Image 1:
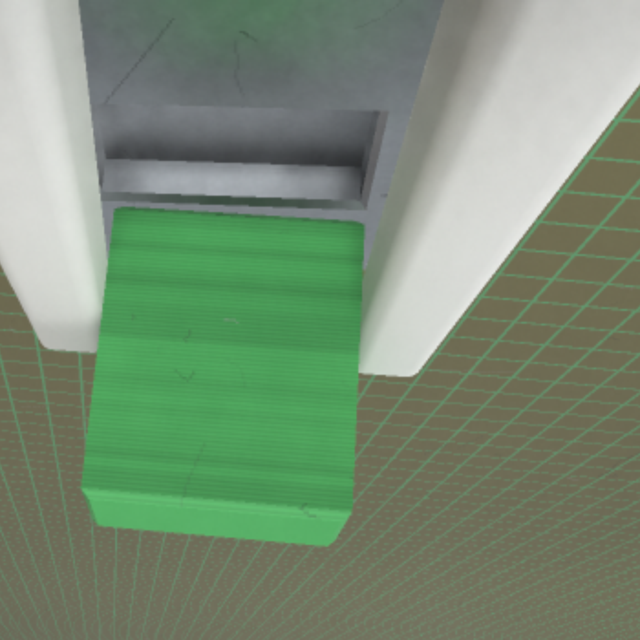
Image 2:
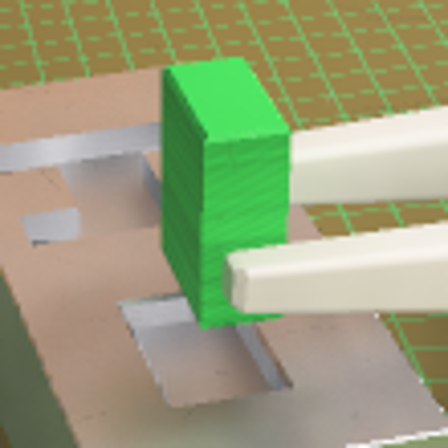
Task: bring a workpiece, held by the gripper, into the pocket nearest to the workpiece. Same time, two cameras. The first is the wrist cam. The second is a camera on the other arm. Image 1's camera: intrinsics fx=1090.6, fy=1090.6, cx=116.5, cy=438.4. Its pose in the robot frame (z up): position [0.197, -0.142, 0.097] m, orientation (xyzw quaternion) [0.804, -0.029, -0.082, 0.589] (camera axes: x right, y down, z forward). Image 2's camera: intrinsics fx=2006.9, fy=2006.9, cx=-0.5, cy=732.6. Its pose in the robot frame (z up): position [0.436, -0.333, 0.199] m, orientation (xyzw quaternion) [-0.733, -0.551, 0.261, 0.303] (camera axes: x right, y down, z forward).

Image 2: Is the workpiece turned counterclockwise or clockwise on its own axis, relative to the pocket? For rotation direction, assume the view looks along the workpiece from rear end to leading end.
clockwise

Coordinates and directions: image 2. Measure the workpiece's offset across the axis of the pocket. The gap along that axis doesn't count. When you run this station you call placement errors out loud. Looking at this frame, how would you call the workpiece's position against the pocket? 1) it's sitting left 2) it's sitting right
2

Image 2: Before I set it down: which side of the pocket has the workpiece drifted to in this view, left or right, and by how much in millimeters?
Right, 2.4 millimeters

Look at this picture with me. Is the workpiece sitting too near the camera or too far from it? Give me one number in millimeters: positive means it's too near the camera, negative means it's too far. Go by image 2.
+0.8 mm

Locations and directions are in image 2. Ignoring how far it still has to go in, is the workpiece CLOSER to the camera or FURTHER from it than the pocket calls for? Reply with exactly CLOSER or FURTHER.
CLOSER
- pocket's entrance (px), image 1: (228, 160)
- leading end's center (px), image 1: (236, 239)
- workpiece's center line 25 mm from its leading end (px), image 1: (216, 476)
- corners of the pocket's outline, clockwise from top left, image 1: (81, 107), (380, 115), (359, 206), (101, 197)
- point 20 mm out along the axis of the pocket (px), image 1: (214, 333)
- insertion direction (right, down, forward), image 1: [0.10, -0.95, 0.29]
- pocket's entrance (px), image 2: (202, 343)
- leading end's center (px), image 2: (219, 285)
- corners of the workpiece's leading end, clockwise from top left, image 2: (166, 253), (234, 244), (276, 319), (204, 329)
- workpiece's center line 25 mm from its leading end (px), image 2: (224, 126)
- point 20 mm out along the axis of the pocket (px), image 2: (204, 224)
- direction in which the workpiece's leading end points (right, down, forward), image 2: [0.05, 0.74, 0.68]
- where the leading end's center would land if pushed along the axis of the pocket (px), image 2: (218, 346)
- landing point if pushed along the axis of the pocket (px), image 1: (243, 149)
